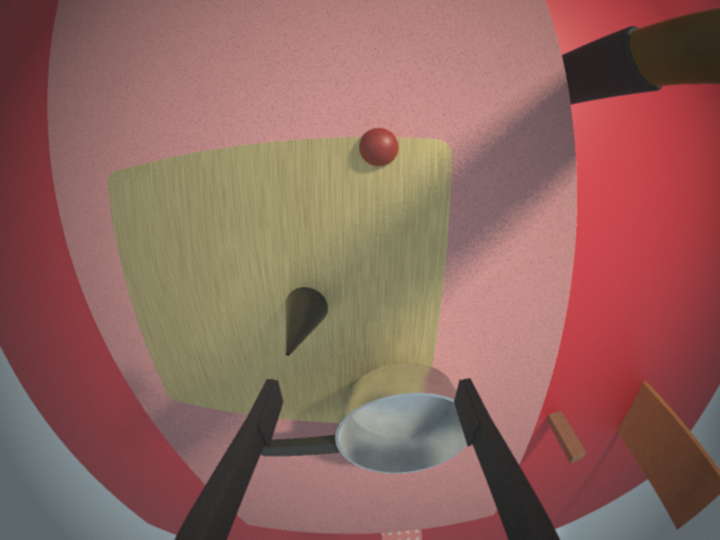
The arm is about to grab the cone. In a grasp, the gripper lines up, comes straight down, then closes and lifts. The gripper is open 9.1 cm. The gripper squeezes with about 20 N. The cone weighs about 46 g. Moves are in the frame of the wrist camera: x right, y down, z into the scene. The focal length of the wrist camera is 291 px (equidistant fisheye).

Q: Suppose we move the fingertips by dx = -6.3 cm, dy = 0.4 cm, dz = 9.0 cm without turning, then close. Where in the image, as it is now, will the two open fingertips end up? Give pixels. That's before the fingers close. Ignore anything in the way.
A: [239, 348] and [343, 353]

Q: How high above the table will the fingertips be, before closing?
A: 7.9 cm

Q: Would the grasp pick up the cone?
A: Yes.

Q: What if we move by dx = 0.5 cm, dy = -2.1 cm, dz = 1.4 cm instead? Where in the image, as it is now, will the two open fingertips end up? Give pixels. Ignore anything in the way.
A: [294, 346] and [460, 344]

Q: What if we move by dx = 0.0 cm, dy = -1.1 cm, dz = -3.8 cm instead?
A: [255, 402] and [486, 401]
